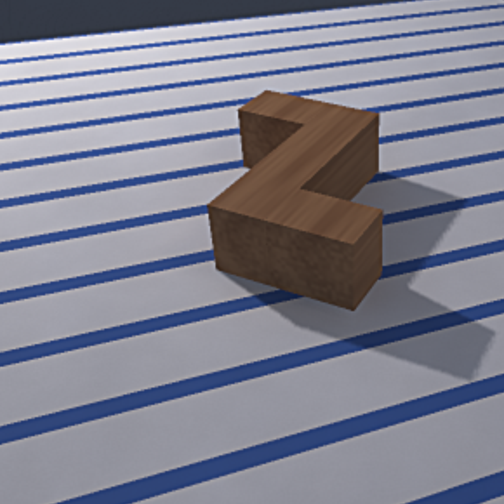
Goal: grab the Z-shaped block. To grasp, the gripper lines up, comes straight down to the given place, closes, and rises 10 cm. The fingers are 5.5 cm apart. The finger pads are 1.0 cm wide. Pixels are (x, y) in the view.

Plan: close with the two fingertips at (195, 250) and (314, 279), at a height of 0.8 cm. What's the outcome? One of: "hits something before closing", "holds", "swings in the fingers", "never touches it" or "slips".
hits something before closing
